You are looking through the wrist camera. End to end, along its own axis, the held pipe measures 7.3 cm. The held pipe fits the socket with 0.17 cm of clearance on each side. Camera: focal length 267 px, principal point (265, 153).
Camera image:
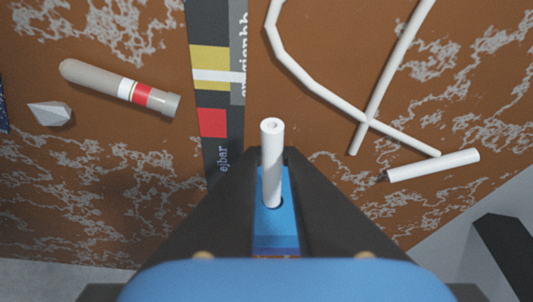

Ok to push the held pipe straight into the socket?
Yes. It's lined up and straight, so slide it straight in.
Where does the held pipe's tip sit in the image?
(271, 200)
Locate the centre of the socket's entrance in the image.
(272, 200)
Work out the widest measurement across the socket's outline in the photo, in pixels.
22
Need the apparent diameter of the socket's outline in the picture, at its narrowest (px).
18
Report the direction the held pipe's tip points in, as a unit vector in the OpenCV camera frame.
[0.01, 0.69, 0.73]
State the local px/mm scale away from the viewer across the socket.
1.1
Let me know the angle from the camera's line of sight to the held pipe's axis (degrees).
34
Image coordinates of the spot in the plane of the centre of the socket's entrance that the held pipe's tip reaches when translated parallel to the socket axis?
(271, 201)
